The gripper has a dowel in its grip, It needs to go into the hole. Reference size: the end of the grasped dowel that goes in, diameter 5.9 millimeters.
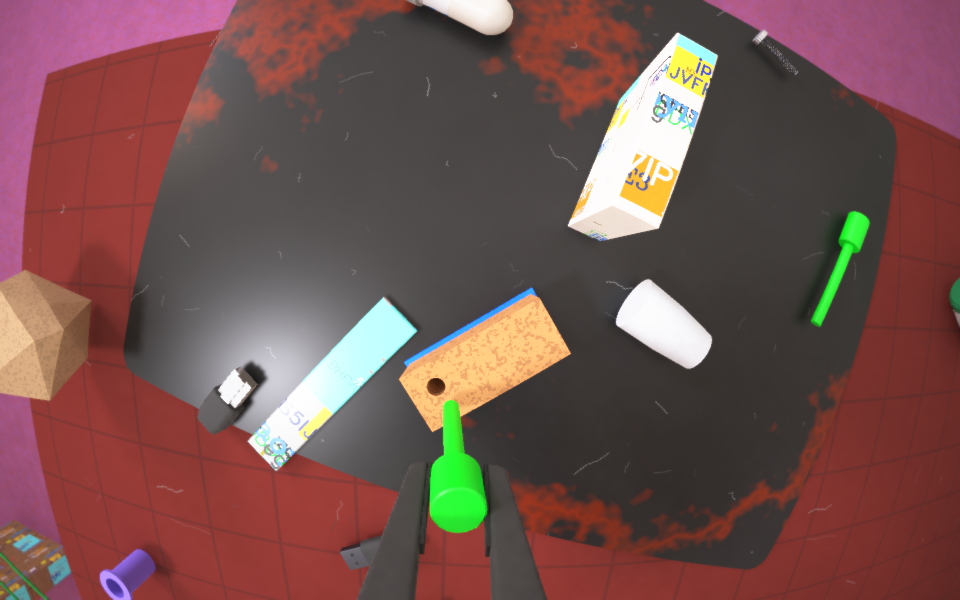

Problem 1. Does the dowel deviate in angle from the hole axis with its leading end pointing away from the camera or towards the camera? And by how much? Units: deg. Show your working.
If it were straight, the dowel would be seen about 17° from end-on
It's seen about 22° from end-on
Its tail end leans 22 - 17 = 5° away from the camera, so its leading end points towards the camera
Answer: towards, 5°

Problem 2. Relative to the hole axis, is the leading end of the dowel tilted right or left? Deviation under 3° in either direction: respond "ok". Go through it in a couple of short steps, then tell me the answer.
Leading end at (451, 407)
50 mm back along its center line: (456, 480)
If it were straight, that would be at (440, 464)
The difference has a component of 19.9 px right
At about 3.94 px/mm, that's 19.9 / 3.94 = 5.1 mm
Its tail end leans asin(5.1 / 50) = 6° that way, so its leading end points left
Answer: left

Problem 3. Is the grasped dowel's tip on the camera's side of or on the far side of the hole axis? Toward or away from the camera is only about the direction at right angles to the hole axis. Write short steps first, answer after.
Leading end at (451, 407), hole at (436, 386)
Gap along the axis ≈ 5.6 mm
Pushed straight in, it lands at (451, 403)
Its miss has a component of 11.7 px away from the camera
Scale that way ≈ 2.62 px/mm
Offset = 11.7 / 2.62 = 4.5 mm
Answer: far side
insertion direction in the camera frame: [-0.01, -0.07, 1.00]
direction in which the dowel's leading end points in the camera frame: [-0.08, -0.16, 0.98]
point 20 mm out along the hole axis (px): (430, 402)
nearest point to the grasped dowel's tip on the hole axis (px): (434, 390)
